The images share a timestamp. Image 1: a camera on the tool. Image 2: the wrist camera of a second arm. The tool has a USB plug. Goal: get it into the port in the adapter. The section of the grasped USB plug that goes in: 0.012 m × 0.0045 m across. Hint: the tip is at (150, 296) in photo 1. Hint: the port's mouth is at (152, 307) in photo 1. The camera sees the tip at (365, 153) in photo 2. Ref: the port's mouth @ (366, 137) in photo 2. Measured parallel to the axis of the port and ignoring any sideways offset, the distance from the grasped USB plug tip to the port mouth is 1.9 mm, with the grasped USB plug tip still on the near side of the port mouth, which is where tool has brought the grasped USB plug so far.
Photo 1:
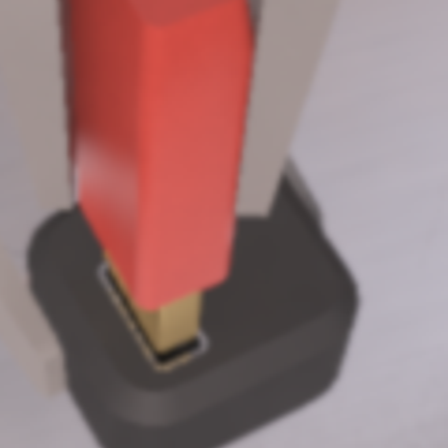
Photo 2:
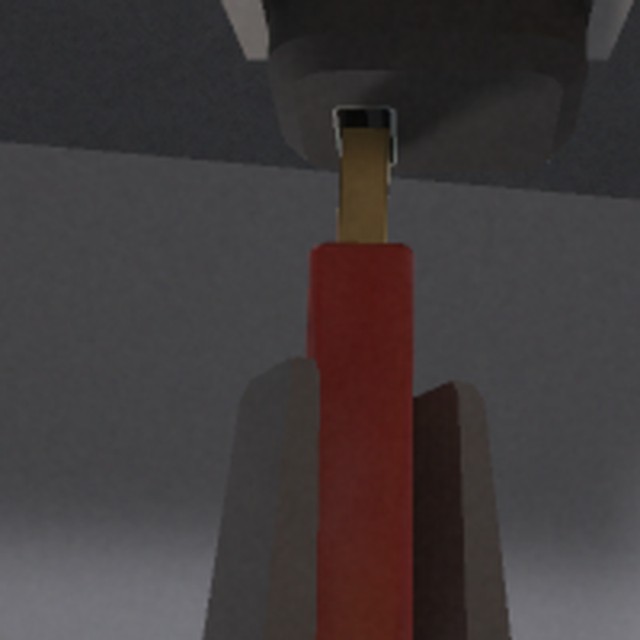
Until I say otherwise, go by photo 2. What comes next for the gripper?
It's lined up and straight, so guide it straight in.

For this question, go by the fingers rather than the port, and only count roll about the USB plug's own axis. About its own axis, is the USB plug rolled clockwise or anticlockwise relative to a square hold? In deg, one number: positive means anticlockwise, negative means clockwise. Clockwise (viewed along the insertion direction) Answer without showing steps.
+28
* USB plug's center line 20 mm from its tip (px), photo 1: (154, 189)
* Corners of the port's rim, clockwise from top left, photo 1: (100, 269), (145, 248), (205, 347), (159, 369)
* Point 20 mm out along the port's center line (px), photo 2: (361, 331)
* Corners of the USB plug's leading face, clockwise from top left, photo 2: (340, 125), (388, 126), (388, 177), (344, 177)
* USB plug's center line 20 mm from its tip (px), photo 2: (361, 350)
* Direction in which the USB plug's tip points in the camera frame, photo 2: [0.00, -0.91, 0.42]
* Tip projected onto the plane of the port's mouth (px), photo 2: (365, 135)
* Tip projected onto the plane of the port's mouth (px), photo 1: (150, 305)
